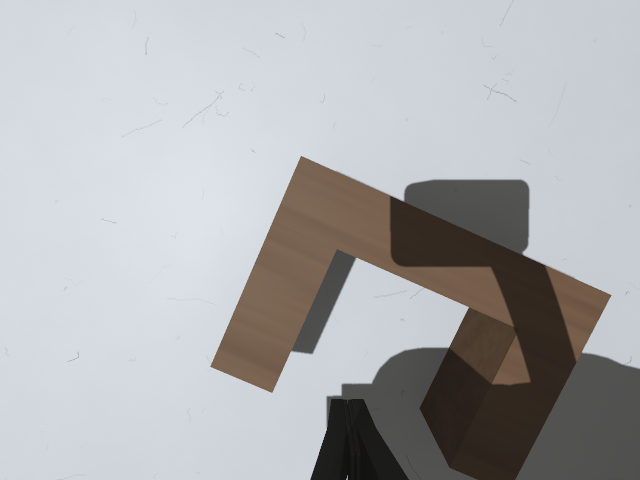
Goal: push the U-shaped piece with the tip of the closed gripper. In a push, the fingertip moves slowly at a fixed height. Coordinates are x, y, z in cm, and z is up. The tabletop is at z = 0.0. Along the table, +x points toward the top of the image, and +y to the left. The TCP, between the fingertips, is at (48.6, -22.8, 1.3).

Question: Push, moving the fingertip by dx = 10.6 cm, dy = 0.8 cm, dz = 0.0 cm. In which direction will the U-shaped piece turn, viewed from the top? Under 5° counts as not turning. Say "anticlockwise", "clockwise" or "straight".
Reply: clockwise

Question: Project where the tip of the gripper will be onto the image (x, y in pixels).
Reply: (326, 146)

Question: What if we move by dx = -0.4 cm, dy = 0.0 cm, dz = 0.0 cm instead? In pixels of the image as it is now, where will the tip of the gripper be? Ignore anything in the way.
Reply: (347, 431)

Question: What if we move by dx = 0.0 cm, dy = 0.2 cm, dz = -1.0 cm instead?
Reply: (340, 406)
